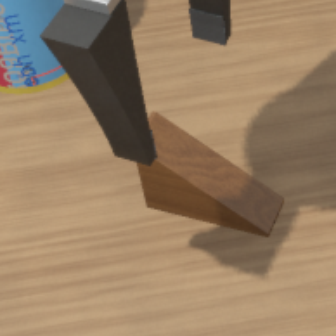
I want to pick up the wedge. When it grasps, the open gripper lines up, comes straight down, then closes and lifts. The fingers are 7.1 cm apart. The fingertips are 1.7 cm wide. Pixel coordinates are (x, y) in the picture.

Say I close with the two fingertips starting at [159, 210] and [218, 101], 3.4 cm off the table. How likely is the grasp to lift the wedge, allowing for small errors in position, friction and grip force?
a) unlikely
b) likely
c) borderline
c
